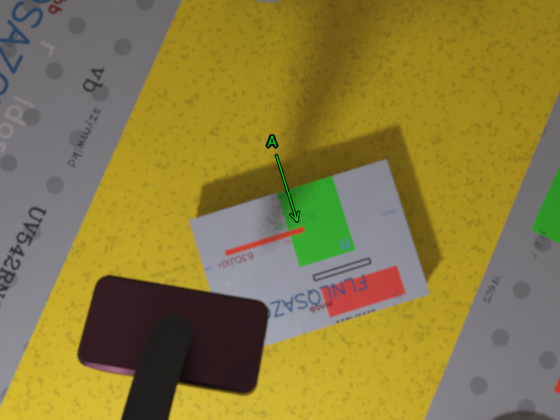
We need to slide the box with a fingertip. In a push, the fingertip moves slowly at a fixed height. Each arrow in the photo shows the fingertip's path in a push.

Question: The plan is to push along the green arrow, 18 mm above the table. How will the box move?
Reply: It slides along with almost no turn.
